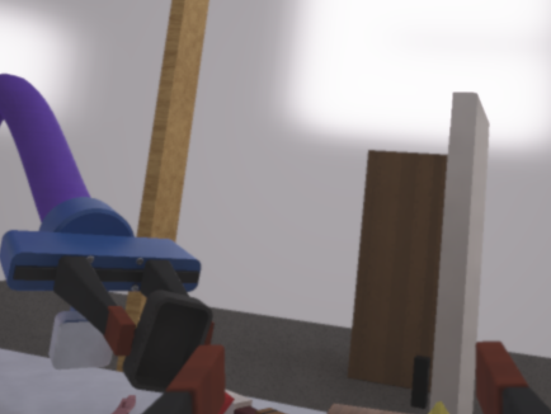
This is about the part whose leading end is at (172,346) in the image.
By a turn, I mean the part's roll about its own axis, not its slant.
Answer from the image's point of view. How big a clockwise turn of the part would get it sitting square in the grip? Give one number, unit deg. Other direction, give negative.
-11

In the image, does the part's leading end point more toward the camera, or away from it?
toward

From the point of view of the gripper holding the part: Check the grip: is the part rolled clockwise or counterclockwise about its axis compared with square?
counterclockwise

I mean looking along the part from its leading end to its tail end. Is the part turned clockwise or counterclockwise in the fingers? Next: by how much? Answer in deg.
clockwise, 11°

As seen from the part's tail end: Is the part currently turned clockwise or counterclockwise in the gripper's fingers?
counterclockwise
